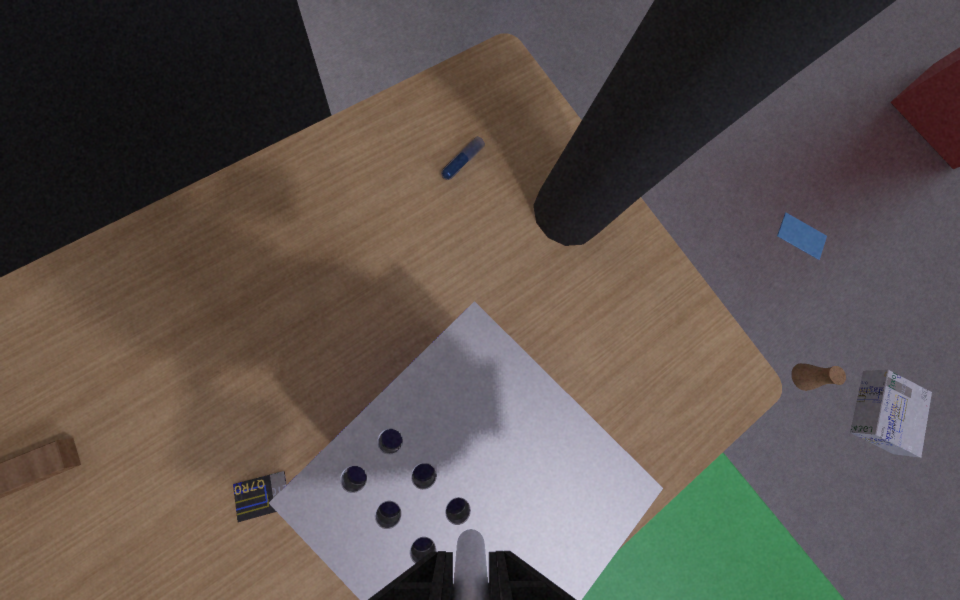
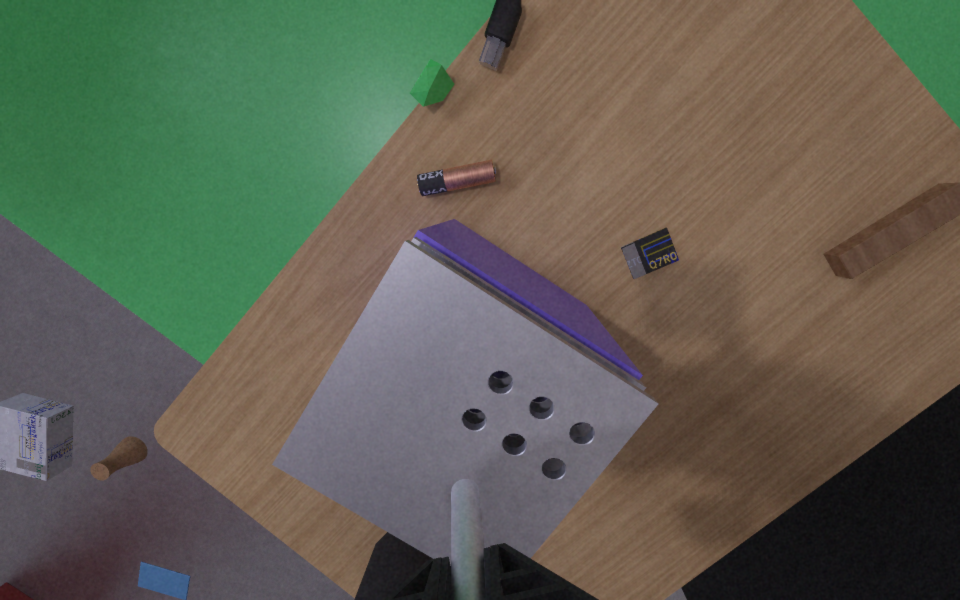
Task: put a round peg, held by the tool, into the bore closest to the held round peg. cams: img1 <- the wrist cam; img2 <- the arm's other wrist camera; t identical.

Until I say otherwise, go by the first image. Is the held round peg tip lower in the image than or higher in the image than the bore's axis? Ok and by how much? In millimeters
higher, 1 mm
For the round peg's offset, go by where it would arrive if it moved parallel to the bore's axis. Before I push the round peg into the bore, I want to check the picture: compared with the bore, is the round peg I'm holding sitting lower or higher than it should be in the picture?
higher
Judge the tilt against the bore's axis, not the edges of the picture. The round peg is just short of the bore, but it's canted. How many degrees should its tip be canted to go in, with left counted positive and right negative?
+7°
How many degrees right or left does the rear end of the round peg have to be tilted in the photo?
7° right.
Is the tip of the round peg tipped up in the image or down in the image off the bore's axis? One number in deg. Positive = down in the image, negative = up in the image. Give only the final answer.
-1
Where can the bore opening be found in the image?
(458, 511)
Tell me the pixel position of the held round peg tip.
(470, 543)
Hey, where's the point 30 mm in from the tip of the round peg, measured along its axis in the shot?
(470, 592)
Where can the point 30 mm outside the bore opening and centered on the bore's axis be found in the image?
(467, 536)
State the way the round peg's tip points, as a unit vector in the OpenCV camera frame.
[-0.02, 0.21, 0.98]
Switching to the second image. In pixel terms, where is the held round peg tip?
(465, 490)
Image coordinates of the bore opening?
(473, 420)
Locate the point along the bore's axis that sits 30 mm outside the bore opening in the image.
(466, 468)
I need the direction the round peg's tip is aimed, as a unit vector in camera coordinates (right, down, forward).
[-0.06, -0.19, 0.98]
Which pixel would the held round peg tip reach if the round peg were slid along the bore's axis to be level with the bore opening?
(474, 422)
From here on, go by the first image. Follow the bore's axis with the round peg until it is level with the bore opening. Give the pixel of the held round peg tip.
(457, 508)
